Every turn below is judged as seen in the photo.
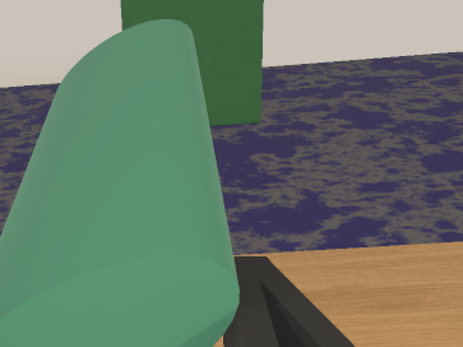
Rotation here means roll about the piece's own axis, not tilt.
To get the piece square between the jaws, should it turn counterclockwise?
No
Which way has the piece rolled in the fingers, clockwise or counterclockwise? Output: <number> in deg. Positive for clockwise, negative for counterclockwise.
-29
